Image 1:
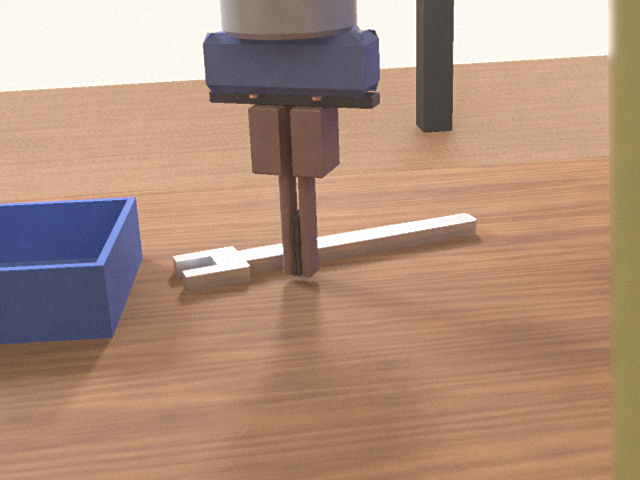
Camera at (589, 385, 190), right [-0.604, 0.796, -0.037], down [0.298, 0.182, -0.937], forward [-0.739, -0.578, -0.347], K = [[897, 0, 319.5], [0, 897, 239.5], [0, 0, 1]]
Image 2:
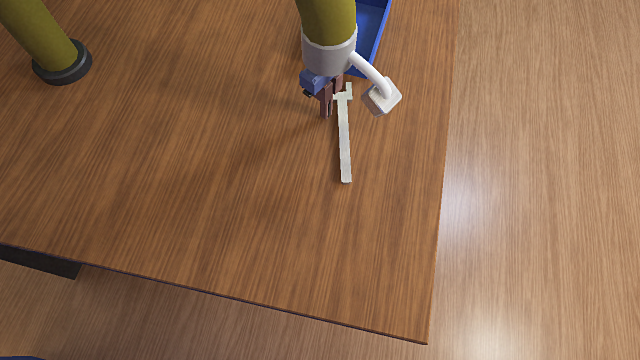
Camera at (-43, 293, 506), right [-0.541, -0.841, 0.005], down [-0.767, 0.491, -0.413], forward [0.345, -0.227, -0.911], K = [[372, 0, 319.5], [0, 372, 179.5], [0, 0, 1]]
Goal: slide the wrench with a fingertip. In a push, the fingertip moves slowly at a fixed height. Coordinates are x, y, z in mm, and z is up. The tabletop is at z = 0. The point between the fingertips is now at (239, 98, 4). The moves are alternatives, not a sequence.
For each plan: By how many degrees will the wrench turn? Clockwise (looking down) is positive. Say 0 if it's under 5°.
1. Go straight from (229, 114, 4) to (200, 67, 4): 20
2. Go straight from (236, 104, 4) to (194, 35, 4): 37
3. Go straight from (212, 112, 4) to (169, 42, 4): -42
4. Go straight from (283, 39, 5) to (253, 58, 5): 0
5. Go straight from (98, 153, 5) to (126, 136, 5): 0
